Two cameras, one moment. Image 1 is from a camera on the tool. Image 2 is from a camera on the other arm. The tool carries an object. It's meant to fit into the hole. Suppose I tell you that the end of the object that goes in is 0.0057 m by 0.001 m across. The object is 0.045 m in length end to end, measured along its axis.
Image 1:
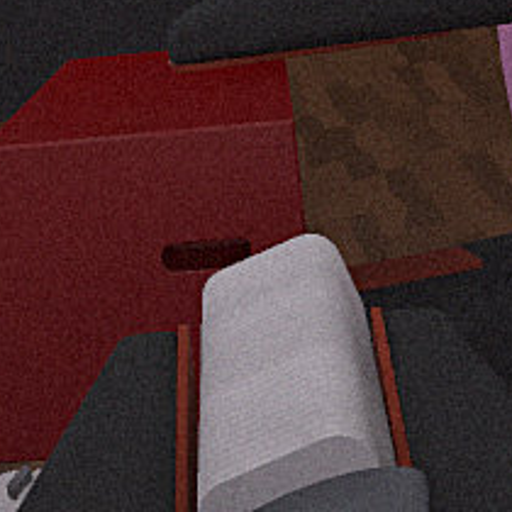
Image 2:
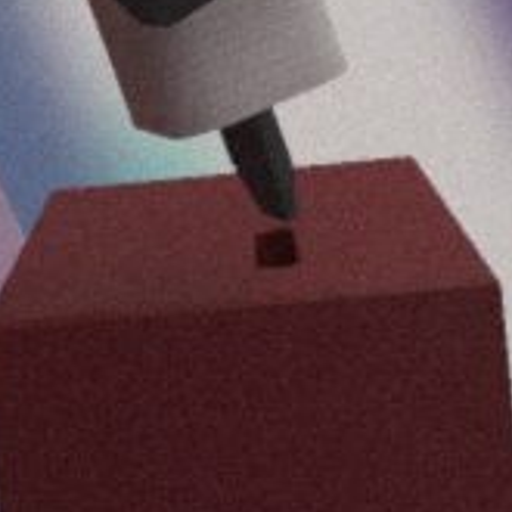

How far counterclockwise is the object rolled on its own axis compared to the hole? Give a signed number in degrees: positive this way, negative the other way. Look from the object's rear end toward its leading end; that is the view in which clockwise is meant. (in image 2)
19

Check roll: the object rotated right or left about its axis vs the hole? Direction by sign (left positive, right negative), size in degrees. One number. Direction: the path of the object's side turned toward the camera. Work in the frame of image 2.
-19
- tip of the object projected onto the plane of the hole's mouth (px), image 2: (286, 280)

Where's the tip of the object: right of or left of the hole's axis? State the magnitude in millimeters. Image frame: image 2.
0.4 mm right

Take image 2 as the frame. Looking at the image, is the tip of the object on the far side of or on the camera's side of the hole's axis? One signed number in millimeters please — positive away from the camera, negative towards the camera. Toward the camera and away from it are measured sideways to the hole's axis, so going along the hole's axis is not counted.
-5.2

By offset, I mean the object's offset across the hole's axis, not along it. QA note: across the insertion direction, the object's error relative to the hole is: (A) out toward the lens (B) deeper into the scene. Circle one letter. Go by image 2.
A
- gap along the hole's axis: 2.7 mm
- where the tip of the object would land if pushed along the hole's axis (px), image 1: (278, 245)

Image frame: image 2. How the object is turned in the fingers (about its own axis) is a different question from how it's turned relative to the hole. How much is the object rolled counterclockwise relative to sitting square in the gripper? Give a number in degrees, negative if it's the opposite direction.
19
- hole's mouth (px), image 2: (274, 246)
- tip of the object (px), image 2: (279, 214)
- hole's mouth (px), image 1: (206, 256)
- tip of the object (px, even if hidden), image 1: (279, 258)
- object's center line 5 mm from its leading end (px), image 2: (237, 99)

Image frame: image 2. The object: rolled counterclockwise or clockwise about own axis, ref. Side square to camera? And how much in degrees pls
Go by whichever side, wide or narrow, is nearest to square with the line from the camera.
16° counterclockwise
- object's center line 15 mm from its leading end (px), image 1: (294, 422)

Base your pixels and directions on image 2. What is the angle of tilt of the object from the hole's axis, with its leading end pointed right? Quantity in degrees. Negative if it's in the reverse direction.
14

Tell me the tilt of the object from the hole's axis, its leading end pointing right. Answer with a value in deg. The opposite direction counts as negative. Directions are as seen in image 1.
-3
